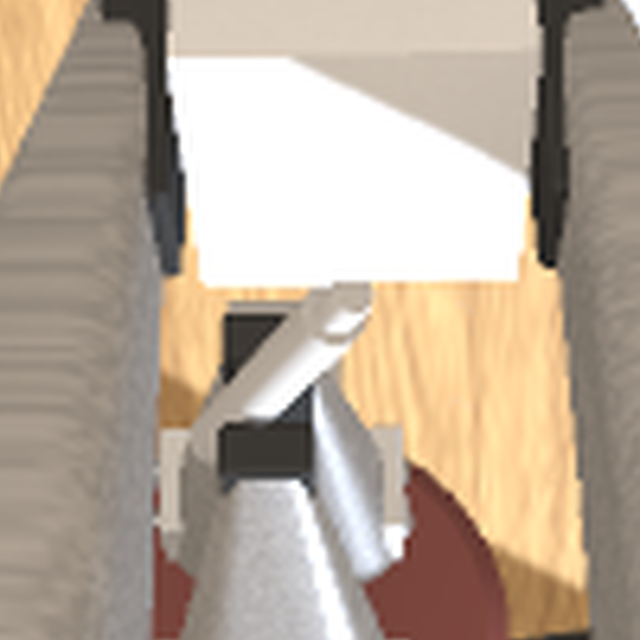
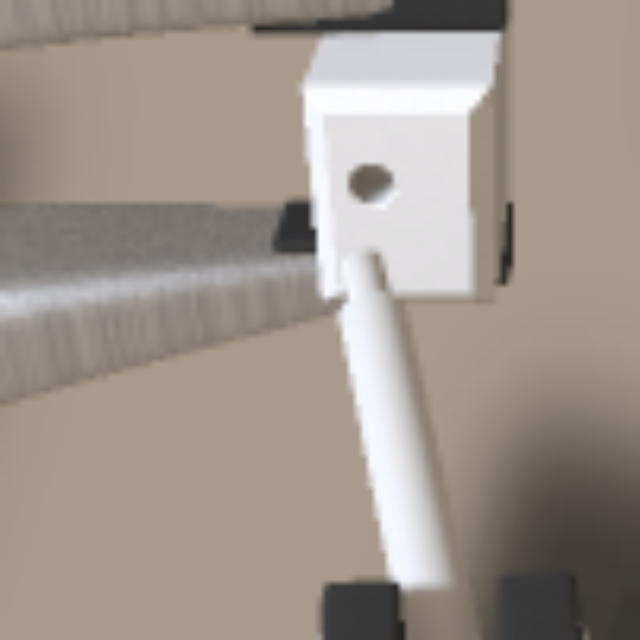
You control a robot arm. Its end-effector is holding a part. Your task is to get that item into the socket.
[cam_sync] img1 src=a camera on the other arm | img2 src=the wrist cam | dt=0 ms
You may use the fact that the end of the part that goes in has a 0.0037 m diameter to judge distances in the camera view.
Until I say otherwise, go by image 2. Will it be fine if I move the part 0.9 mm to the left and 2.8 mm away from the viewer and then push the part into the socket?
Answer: No. That move goes the wrong way. Tilt the part's rear end 19.0° to the left and 12.8° toward the viewer, pivoting on its leading end. Shift the part 0.9 mm to the left and 2.8 mm toward the viewer. Then push it straight in.
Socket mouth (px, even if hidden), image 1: (389, 230)
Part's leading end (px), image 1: (354, 293)
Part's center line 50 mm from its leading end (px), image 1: (229, 422)
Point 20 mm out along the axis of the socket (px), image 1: (389, 359)
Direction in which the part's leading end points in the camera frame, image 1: [0.29, -0.46, -0.84]
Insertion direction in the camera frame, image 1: [-0.01, -0.69, -0.72]
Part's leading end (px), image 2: (362, 262)
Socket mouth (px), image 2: (372, 185)
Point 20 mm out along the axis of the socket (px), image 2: (342, 300)
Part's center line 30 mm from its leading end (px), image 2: (421, 543)
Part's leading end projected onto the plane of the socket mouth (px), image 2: (375, 212)
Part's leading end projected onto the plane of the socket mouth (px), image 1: (352, 231)
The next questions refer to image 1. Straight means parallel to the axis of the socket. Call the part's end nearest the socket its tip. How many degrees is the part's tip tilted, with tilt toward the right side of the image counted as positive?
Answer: 17.1°
